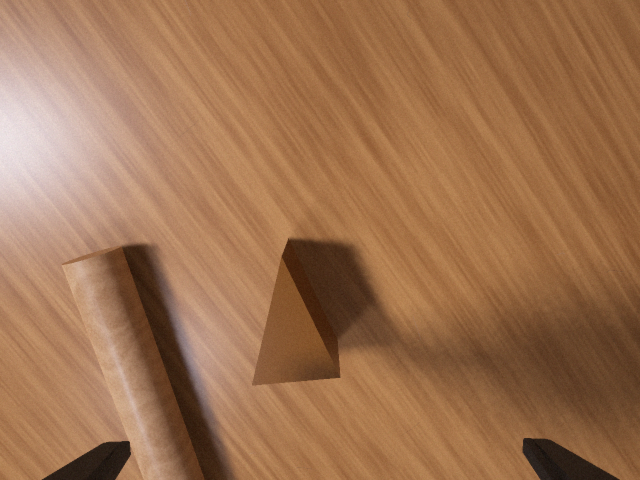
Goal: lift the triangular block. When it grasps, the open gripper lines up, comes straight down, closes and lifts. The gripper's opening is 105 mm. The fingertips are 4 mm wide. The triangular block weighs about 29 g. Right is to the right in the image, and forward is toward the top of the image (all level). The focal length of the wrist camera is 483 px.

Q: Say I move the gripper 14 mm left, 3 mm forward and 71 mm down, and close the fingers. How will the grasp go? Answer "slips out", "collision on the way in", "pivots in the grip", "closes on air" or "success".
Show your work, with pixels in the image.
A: Open fingertips: [164, 334] and [419, 332]
Their height above the table: 22 mm
Way in: clear.
The fingers overlap it by 15 mm from their tips.
Width at the pads: 25 mm
Once gripped, the pads press on it about 20° from head-on.
Weight: about 29 g
Center of mass: [294, 323], 3 mm horizontally from the middle of where it's gripped
The pads can hold that.
Answer: success

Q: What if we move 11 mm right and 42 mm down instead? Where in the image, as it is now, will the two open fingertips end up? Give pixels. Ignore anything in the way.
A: [207, 375] and [504, 372]
